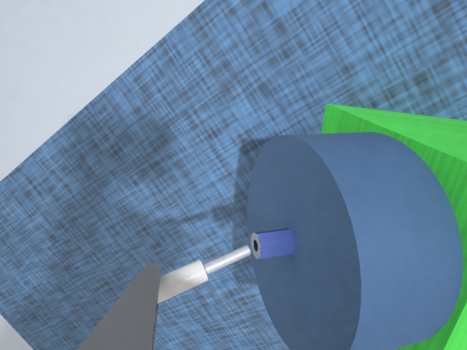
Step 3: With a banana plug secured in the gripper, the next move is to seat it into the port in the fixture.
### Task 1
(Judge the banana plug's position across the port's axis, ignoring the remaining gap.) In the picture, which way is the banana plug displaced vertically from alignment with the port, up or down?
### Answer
Down
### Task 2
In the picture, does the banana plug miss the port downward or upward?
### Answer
It misses downward in the picture.
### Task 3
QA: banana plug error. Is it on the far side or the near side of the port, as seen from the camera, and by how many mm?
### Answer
Near side, 1.9 mm
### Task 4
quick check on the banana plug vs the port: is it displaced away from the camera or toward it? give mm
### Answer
toward the camera, 1.9 mm
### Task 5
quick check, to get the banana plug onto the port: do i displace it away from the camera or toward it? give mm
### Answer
away from the camera, 1.9 mm
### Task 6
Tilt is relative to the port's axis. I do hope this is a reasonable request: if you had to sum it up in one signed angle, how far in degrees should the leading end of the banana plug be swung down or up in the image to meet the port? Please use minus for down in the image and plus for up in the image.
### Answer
-15°
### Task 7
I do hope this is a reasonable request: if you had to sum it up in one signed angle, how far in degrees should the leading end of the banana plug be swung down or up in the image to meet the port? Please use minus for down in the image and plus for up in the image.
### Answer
-15°
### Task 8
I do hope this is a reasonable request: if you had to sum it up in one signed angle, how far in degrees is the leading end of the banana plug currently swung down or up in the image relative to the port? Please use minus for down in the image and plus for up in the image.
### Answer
+15°
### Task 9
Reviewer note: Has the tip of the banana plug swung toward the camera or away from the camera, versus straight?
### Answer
The tip has swung 4° toward the camera.
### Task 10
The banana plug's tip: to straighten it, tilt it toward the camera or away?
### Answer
Away, by 4°.
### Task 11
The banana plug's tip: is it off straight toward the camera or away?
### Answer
Toward, by 4°.
